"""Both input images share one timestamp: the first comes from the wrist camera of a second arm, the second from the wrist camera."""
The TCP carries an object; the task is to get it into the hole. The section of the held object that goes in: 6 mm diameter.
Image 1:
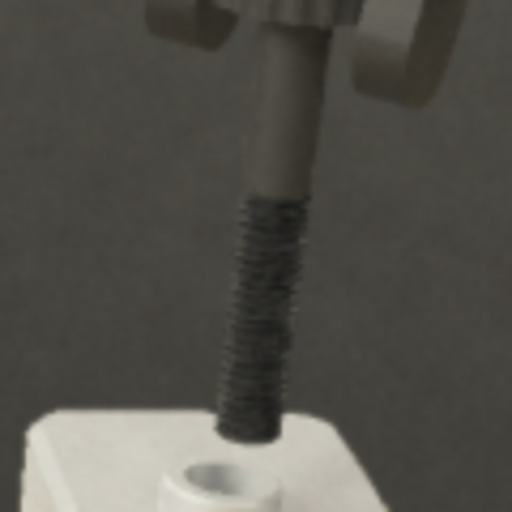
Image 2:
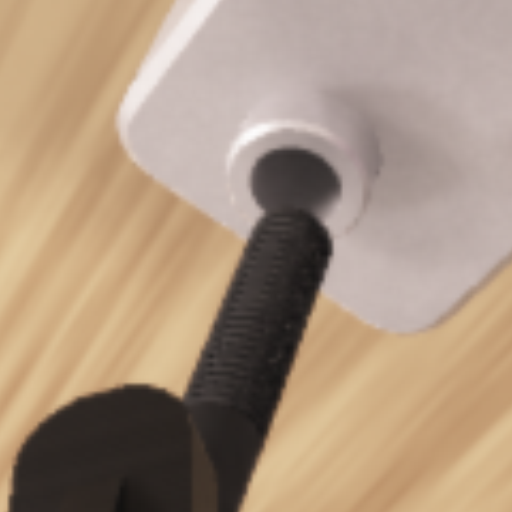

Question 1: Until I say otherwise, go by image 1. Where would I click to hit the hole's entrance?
(223, 478)
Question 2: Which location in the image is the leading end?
(247, 433)
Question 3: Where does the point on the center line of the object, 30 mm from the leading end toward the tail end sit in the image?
(289, 77)
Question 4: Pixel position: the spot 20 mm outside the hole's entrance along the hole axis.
(253, 252)
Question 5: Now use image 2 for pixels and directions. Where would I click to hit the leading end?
(292, 240)
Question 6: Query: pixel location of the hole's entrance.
(295, 187)
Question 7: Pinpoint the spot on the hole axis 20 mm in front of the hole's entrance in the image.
(227, 366)
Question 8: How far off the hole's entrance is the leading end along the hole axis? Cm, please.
0.44 cm
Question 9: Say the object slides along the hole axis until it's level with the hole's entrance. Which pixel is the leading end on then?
(306, 204)
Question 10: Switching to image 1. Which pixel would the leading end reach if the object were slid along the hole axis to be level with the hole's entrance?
(240, 481)
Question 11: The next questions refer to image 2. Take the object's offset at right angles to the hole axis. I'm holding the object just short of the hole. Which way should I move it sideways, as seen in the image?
Left.
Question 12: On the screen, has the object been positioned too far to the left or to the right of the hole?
It has been positioned too far to the right.
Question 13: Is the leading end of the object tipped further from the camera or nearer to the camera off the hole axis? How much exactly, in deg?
Further, 1°
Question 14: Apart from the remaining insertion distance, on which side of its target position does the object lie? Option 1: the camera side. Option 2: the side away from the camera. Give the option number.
2
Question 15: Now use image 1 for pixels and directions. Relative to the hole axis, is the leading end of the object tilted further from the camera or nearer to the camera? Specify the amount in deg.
0°
